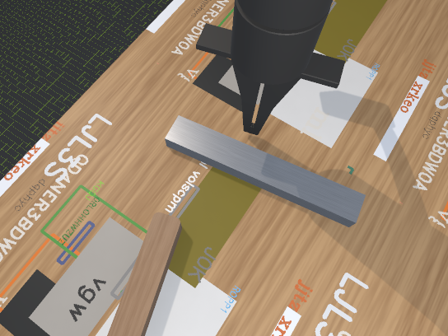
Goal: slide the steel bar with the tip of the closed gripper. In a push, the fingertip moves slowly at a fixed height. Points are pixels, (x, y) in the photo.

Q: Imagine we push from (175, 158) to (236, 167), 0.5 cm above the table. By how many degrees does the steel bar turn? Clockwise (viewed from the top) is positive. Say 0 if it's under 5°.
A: 7
